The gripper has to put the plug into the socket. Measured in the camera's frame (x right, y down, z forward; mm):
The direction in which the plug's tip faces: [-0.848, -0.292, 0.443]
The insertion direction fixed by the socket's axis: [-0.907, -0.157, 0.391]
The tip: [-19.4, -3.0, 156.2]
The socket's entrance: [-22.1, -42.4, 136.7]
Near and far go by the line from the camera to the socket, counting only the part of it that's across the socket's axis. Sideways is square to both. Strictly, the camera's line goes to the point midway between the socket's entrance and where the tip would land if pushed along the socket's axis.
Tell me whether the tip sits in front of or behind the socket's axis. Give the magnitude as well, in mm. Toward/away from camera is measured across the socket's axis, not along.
15.7 mm behind
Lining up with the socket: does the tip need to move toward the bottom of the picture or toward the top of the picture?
Up
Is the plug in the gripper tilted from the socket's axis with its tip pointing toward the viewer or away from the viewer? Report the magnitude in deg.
5° away
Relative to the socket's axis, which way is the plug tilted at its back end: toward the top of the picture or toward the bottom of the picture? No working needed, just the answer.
Down
